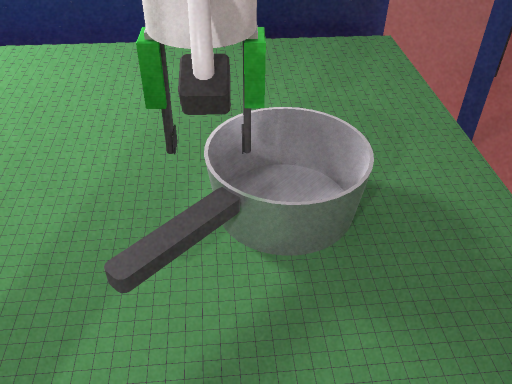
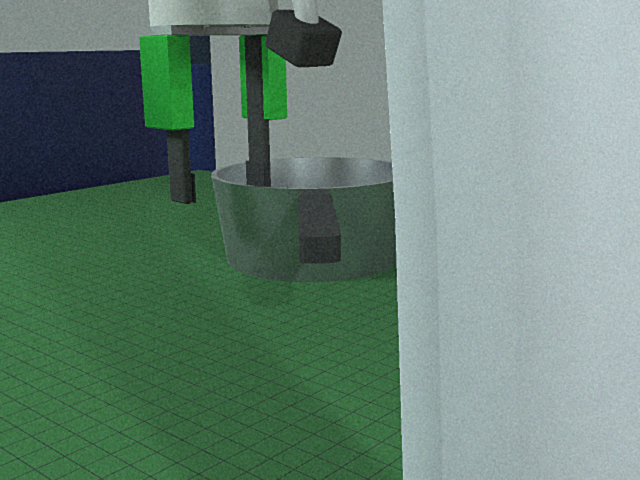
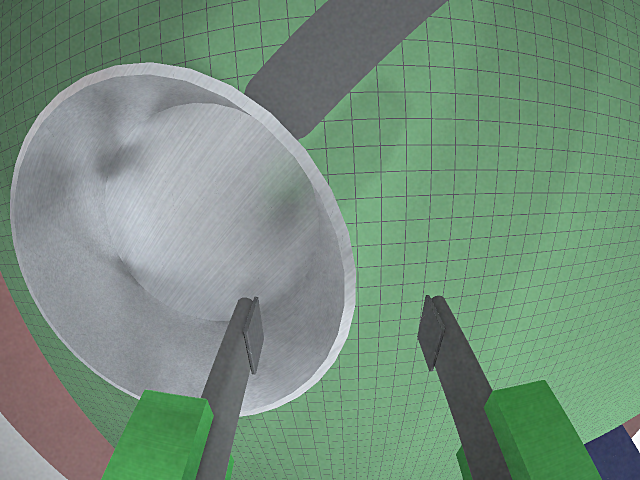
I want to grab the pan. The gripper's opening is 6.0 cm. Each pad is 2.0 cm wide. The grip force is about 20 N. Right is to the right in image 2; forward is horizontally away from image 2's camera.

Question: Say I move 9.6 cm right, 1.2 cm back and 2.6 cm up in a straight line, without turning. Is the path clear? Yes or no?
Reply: Yes
